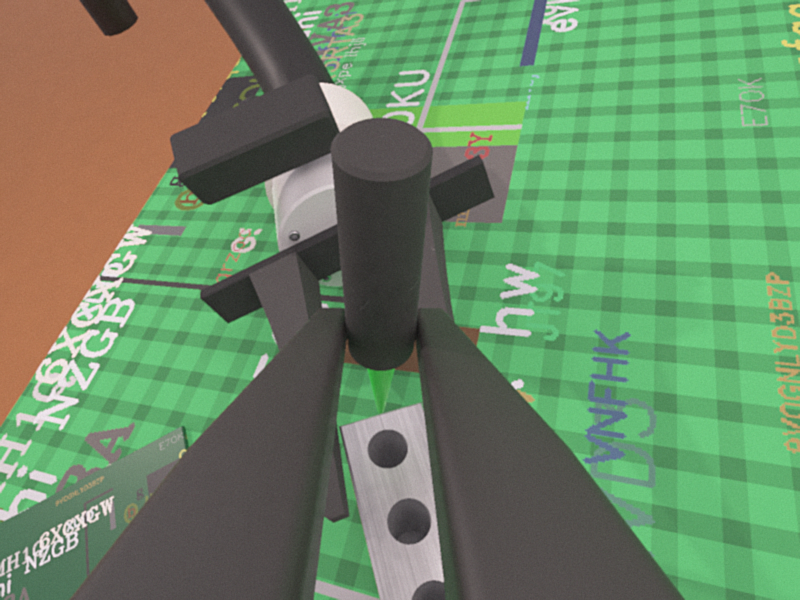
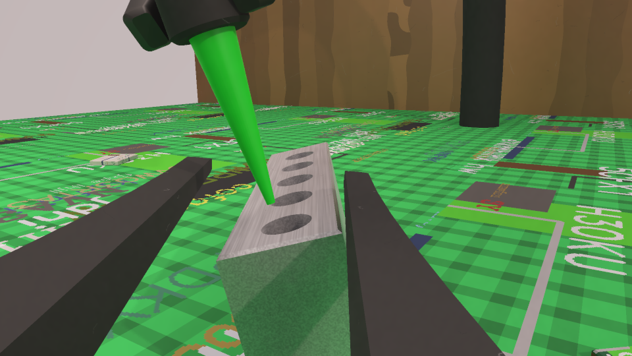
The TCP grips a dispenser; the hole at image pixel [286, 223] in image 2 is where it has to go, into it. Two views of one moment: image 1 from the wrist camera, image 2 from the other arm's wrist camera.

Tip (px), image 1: [380, 410]
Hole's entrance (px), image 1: [387, 448]
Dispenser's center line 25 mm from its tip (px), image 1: [380, 371]
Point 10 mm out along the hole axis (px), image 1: [385, 436]
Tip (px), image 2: [271, 203]
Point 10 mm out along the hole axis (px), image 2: [276, 186]
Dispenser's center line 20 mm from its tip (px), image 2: [242, 120]
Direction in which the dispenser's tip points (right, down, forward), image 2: [0.30, 0.93, 0.21]
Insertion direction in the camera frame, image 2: [0.23, 0.95, 0.23]
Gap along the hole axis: 9 mm
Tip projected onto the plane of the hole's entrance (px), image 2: [280, 237]
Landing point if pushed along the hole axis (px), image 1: [382, 422]

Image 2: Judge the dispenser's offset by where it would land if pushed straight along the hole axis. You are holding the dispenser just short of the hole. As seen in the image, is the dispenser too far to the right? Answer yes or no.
No

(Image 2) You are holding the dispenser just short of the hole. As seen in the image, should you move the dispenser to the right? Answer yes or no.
Yes

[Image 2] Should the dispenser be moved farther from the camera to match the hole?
Yes

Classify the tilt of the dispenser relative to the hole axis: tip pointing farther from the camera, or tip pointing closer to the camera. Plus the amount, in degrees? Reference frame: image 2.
1° closer
